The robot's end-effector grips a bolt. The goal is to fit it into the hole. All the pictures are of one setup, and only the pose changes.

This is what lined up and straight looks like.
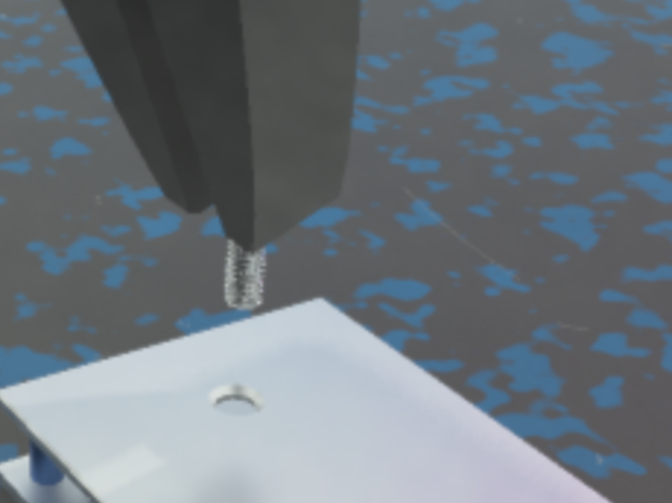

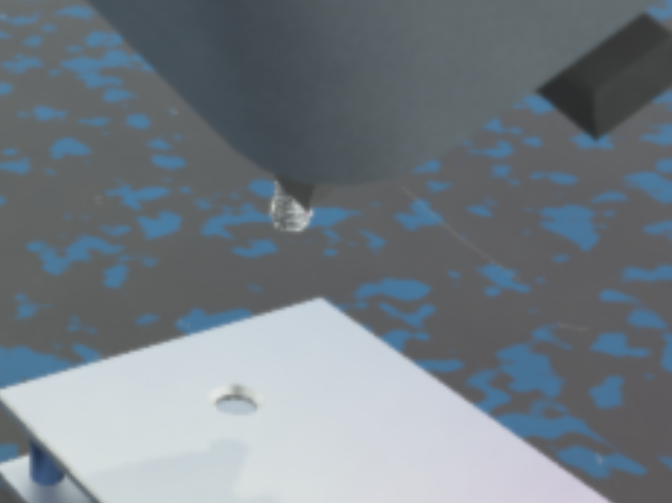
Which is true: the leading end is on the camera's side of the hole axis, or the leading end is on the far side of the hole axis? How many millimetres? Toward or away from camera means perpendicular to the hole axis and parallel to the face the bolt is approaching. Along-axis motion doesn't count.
camera's side, 2 mm

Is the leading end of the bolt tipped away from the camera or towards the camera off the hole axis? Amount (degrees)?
away, 19°

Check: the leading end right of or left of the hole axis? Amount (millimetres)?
right, 5 mm
